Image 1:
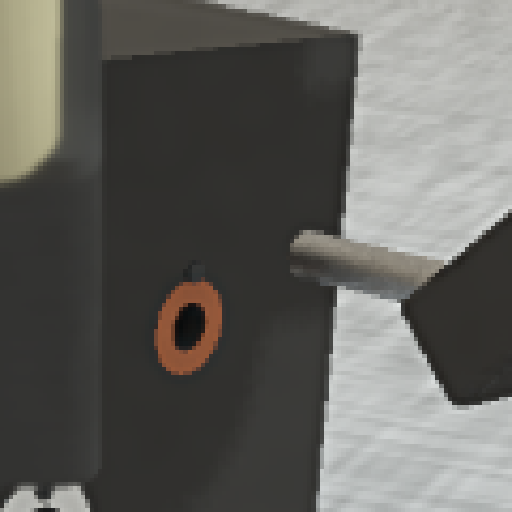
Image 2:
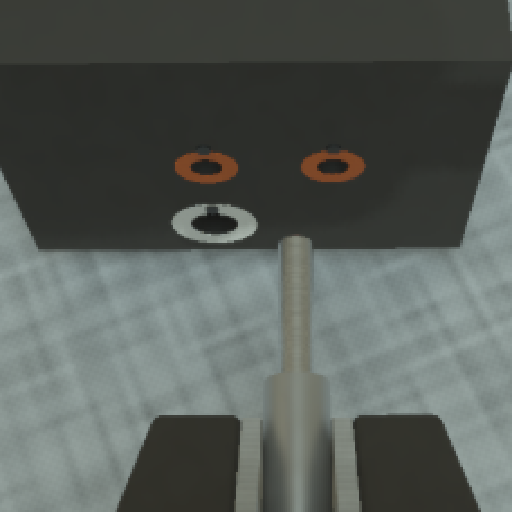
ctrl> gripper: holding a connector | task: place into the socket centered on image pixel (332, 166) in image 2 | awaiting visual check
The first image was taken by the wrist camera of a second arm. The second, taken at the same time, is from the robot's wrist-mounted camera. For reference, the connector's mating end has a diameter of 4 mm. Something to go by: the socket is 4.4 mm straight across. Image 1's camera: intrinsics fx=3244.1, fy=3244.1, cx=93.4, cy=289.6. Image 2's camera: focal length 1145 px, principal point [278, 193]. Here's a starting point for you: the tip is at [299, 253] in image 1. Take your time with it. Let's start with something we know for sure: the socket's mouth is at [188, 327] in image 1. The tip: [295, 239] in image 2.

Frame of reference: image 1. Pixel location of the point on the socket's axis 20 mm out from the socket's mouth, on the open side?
[366, 380]

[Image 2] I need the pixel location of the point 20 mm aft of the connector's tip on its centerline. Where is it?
[296, 400]

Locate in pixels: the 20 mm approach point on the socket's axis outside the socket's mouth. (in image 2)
[336, 305]

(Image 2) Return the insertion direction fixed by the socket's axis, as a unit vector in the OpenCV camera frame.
[0.00, -0.88, 0.47]

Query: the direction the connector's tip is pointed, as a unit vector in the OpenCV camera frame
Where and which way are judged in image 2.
[0.00, -0.87, 0.49]

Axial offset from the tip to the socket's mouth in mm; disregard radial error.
15.8 mm

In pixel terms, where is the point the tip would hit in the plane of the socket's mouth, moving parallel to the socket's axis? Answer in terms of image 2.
[295, 125]

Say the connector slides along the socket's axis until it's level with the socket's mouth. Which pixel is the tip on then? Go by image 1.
[159, 214]

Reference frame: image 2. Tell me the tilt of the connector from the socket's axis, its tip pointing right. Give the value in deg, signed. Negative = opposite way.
0

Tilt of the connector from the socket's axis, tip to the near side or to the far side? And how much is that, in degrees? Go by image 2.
1 degree to the far side

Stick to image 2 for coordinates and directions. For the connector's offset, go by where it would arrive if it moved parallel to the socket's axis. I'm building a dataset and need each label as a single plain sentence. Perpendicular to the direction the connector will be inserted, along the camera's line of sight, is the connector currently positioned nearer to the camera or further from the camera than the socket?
It is positioned nearer to the camera.
